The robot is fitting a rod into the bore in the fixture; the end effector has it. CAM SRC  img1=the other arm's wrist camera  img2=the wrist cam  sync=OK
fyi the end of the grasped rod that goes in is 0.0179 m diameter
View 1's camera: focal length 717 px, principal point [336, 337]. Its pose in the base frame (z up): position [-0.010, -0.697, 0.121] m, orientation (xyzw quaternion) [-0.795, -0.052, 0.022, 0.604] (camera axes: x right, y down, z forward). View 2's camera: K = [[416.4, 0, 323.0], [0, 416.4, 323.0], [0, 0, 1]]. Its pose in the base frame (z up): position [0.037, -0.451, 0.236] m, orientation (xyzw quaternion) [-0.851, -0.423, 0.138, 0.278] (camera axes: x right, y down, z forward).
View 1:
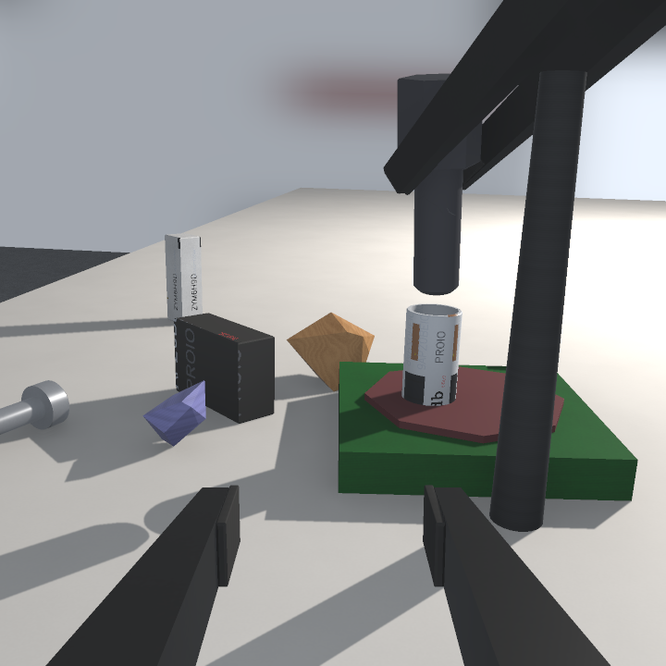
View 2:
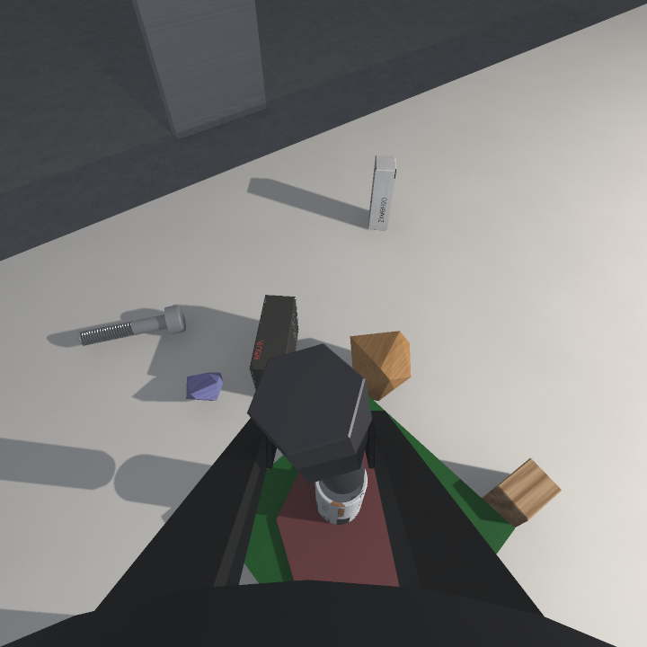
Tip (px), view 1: [435, 289]
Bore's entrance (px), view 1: [434, 309]
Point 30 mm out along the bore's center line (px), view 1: [439, 234]
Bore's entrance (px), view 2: [341, 478]
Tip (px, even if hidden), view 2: [343, 471]
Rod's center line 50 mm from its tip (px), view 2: [324, 433]
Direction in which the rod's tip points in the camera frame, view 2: [0.16, 0.53, 0.83]
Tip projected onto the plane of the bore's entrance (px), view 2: [342, 477]
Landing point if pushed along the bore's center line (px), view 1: [434, 309]
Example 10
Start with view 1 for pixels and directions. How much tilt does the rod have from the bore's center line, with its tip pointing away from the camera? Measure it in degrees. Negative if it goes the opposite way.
9
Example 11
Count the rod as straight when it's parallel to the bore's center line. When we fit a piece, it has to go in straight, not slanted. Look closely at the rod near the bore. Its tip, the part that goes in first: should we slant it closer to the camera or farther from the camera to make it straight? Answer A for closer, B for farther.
A
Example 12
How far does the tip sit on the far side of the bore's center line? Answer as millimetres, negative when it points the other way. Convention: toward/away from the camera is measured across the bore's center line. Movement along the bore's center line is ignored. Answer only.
0.6
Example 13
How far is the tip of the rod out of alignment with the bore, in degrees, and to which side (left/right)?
2 degrees, right
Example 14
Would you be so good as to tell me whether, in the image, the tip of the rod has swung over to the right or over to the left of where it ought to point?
It has swung 2° over to the right.
